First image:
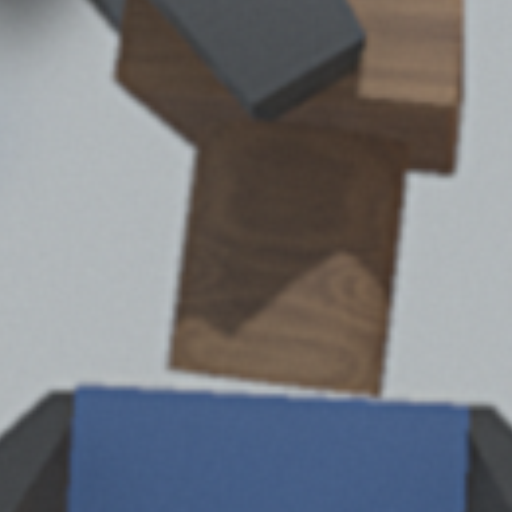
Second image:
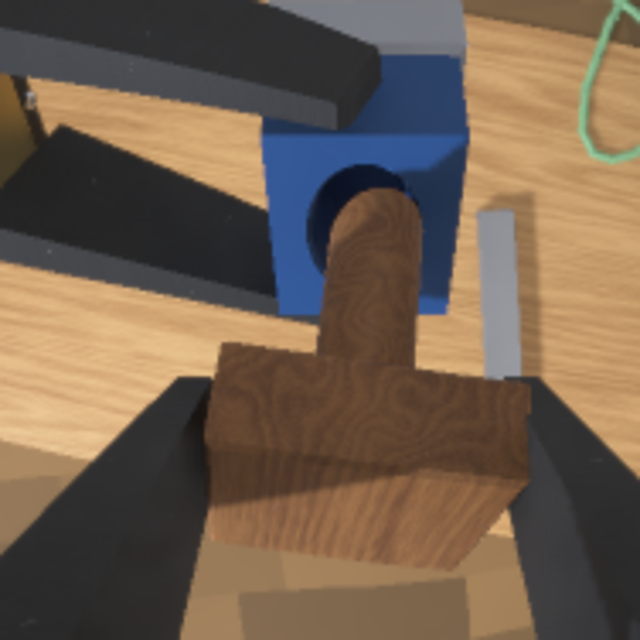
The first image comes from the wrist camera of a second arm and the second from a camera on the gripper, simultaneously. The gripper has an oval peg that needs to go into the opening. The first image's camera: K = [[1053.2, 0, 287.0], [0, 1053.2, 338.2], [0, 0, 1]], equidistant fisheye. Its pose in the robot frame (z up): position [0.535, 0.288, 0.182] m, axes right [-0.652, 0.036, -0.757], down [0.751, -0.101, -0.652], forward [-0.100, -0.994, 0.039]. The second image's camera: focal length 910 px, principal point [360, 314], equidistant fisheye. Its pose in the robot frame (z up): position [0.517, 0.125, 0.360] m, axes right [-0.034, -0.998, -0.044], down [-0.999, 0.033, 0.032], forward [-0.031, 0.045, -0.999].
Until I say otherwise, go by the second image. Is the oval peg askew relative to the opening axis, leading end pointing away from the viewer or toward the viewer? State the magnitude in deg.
Toward, 4°
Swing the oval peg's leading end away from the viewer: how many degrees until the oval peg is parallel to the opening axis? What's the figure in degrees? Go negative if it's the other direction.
4
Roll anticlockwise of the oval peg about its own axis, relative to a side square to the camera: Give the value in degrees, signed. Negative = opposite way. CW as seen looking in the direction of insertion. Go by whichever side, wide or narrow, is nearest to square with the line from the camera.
-5
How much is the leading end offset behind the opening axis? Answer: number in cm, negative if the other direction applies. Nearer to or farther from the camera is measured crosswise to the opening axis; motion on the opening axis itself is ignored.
-0.1
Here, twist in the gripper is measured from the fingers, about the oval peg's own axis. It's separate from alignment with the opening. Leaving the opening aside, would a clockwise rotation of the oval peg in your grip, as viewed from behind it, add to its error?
Yes
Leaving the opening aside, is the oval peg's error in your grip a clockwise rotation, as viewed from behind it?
Yes
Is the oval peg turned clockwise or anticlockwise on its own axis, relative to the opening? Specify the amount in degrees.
Clockwise, 8°
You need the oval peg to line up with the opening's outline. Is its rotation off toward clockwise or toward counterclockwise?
It's off toward clockwise.
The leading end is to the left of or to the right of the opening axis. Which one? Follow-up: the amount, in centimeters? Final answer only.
Right, 0.2 cm
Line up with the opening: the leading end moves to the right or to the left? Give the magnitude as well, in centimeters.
Left, 0.2 cm
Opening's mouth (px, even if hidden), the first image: [275, 400]
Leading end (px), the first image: [272, 383]
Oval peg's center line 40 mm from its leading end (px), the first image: [304, 123]
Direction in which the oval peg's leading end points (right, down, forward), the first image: [-0.12, 0.99, -0.01]
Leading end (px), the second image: [375, 242]
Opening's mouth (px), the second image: [364, 234]
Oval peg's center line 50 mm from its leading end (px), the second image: [351, 489]
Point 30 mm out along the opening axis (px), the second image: [364, 365]
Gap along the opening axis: 0.3 cm
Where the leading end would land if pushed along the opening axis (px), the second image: [375, 232]
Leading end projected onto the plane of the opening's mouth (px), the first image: [271, 400]
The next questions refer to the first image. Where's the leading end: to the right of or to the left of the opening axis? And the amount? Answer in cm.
Left, 0.1 cm
